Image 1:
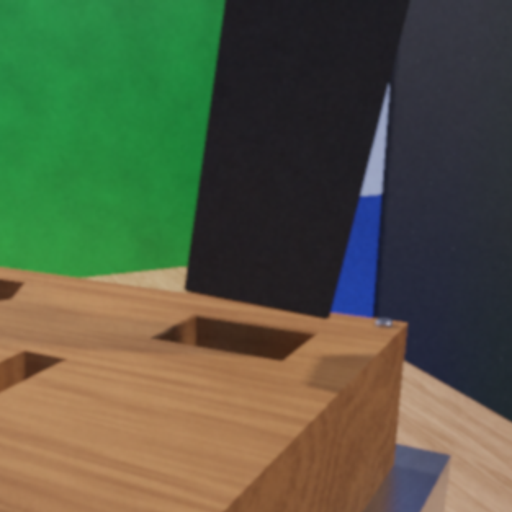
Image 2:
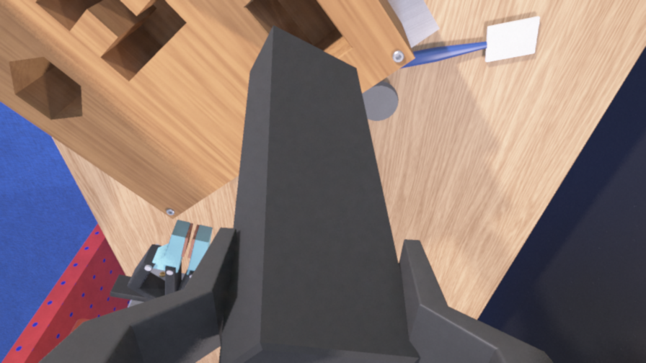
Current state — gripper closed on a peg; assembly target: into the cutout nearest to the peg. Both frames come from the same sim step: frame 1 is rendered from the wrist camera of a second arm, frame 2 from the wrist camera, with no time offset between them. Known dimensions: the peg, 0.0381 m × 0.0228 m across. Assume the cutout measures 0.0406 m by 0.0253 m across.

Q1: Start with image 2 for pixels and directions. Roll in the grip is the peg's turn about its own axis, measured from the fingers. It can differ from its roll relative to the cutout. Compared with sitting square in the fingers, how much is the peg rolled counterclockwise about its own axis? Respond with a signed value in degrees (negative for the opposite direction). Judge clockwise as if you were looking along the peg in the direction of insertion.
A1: -28.8
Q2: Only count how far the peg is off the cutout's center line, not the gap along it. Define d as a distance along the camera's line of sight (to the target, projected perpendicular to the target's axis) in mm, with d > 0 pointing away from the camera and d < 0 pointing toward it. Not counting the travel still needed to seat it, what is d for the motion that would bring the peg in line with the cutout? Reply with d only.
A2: -10.1
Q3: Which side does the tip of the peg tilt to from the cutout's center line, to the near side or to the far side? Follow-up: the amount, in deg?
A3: 8.1° to the near side
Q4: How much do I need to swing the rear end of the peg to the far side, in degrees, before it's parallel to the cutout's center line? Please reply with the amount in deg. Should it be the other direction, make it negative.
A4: -8.1
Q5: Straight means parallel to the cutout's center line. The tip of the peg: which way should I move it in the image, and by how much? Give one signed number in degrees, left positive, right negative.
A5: -8.5°
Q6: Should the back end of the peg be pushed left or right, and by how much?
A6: Left, 8.5°
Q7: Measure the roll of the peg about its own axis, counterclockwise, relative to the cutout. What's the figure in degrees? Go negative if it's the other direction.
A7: +20.7
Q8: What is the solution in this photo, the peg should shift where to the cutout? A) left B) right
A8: A
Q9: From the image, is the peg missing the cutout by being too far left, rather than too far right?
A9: No
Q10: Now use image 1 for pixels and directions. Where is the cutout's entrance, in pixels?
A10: (234, 335)
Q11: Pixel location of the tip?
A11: (259, 291)
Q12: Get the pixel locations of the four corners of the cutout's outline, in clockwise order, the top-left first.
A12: (152, 338), (195, 314), (316, 332), (280, 360)
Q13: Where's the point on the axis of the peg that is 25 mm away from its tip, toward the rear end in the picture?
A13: (277, 200)
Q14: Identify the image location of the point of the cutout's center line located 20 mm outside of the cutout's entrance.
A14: (234, 267)
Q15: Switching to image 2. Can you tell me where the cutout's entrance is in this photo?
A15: (299, 28)
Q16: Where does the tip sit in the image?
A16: (303, 68)
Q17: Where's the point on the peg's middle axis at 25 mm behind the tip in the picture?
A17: (305, 106)
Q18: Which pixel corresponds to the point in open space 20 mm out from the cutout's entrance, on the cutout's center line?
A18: (295, 45)
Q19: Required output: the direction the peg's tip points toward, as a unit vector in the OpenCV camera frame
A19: [-0.07, -0.77, 0.63]
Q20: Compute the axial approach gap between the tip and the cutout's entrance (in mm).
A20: 15.8
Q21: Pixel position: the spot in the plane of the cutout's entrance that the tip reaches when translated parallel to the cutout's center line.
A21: (306, 53)
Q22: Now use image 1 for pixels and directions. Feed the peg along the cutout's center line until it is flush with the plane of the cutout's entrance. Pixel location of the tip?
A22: (259, 345)
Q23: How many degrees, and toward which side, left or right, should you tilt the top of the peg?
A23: 9.8 degrees, left
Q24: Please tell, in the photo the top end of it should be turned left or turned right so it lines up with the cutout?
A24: left
